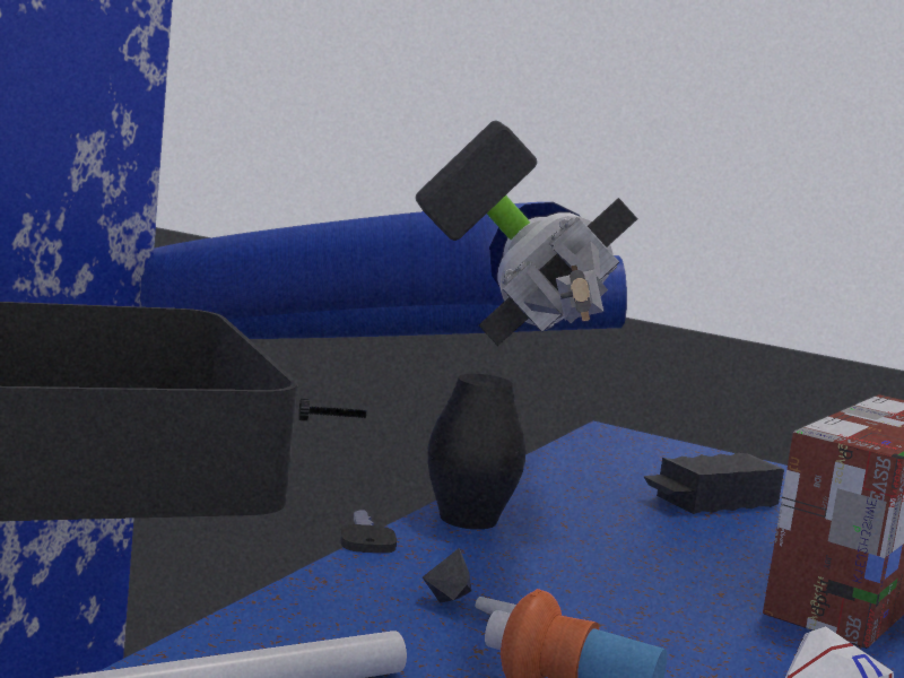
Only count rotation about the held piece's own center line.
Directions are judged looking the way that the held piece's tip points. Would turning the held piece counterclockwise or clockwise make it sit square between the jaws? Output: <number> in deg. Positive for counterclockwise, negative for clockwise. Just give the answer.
-30
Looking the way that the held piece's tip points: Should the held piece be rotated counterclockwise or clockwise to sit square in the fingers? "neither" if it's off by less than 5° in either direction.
clockwise
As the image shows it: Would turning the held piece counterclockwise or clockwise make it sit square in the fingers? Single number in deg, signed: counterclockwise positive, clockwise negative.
+30
